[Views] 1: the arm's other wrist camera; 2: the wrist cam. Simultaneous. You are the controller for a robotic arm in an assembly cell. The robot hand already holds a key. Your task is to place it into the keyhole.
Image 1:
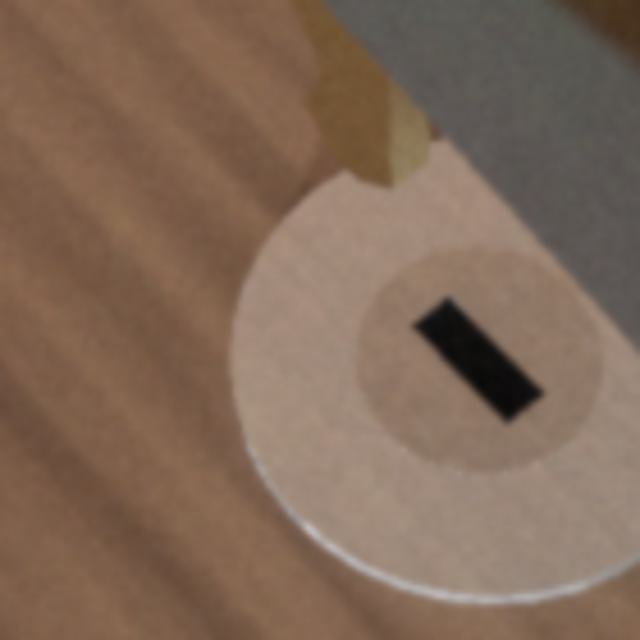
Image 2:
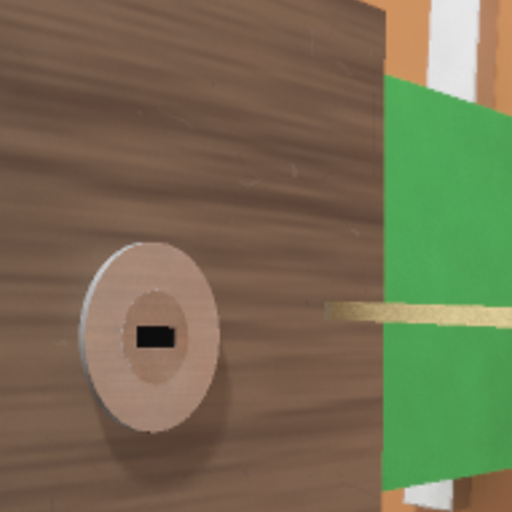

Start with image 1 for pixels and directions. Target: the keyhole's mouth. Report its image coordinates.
(477, 359)
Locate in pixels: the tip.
(361, 153)
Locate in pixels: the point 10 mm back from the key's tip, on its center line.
(356, 58)
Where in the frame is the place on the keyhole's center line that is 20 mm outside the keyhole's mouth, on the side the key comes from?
(470, 216)
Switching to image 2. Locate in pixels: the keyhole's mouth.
(155, 337)
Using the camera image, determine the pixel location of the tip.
(328, 310)
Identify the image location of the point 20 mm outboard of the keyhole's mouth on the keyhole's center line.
(267, 337)
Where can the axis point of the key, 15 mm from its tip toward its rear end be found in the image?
(430, 314)
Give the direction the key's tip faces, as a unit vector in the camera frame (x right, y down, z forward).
[-0.81, -0.07, 0.59]
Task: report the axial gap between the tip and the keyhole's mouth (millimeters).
27
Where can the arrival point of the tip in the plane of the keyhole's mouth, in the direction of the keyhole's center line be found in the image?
(173, 312)
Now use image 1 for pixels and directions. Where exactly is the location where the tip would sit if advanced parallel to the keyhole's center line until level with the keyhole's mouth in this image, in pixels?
(385, 353)
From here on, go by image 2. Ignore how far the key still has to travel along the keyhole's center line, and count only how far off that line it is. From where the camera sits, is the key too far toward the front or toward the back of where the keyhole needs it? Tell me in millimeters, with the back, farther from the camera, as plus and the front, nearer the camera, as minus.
+3 mm
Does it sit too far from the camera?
Yes.
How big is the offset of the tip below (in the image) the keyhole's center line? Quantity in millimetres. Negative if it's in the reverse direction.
-3
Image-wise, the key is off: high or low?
High
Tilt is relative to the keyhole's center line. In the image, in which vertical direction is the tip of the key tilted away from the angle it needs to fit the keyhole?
Up
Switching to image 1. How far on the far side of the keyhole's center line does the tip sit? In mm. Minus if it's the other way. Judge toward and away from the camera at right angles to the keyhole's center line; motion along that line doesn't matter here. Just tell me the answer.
1
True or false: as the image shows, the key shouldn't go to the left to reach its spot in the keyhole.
True
